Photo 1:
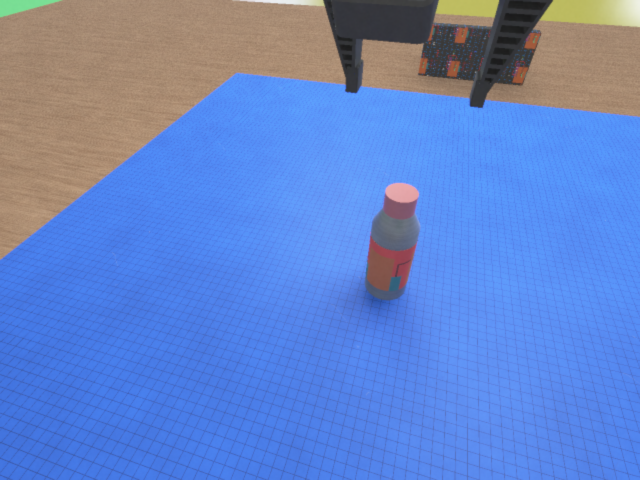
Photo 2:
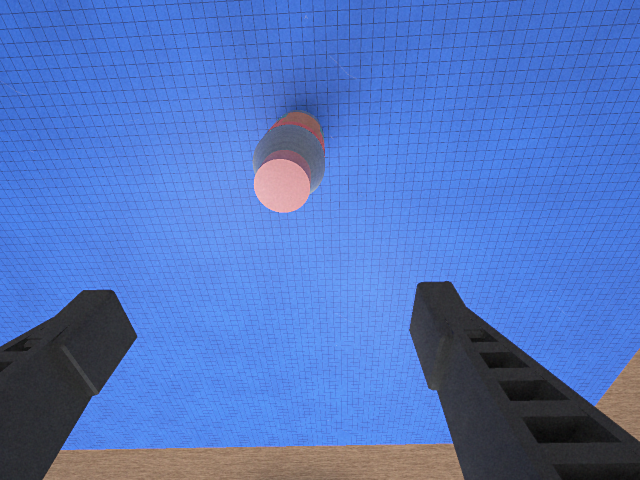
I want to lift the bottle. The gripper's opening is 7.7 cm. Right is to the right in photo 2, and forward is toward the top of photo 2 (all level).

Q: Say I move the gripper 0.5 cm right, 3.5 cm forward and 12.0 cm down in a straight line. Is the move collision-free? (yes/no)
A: yes
